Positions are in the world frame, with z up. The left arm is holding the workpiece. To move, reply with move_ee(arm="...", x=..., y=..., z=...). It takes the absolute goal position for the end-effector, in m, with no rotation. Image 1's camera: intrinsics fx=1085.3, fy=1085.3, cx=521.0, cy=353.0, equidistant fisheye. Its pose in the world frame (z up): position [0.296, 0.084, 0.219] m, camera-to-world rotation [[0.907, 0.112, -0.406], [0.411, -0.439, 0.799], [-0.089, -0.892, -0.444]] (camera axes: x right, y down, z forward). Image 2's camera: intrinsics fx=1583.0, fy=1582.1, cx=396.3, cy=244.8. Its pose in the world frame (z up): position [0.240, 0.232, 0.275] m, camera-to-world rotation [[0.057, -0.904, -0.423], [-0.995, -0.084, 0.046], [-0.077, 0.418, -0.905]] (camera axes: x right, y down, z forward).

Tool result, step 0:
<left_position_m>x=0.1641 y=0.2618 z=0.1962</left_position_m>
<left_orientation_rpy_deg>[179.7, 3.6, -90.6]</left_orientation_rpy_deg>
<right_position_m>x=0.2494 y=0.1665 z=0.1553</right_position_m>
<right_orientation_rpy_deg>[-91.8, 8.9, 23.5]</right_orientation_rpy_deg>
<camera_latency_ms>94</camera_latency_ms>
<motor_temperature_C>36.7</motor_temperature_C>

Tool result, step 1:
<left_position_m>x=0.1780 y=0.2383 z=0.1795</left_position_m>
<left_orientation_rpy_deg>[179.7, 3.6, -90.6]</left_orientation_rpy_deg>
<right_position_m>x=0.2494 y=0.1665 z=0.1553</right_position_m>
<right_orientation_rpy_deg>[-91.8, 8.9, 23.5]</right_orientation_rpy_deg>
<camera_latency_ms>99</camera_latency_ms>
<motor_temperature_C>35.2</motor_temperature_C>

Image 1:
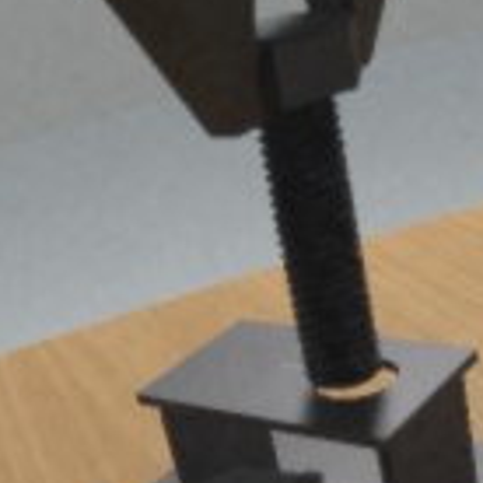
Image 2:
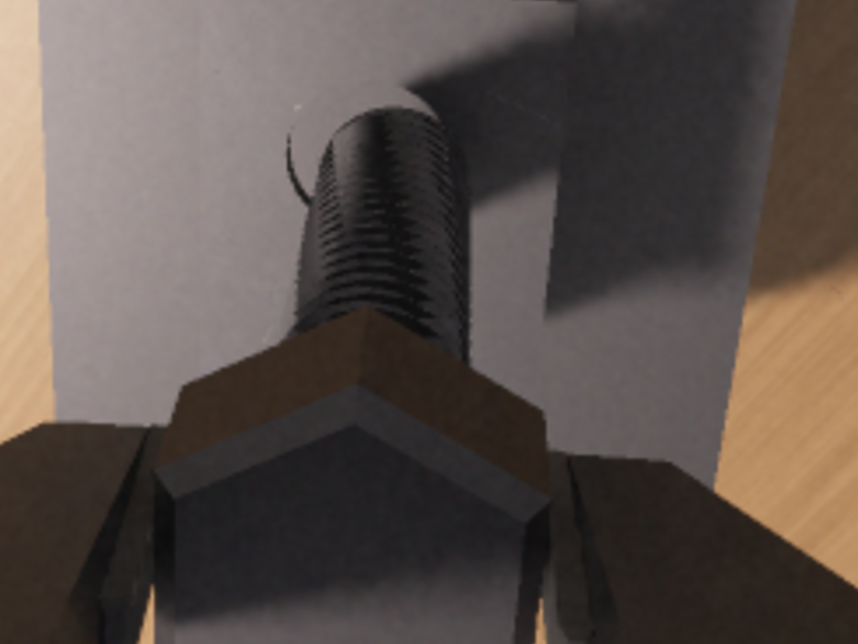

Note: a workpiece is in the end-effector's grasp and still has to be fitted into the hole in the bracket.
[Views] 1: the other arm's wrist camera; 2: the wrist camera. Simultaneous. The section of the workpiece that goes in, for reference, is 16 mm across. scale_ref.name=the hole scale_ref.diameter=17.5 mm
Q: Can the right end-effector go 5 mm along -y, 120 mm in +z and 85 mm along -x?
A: move_ee(arm="right", x=0.1644, y=0.1615, z=0.2753)
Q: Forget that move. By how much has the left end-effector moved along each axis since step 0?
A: x=0.0139 y=-0.0235 z=-0.0167
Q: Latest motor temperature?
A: 35.2 C
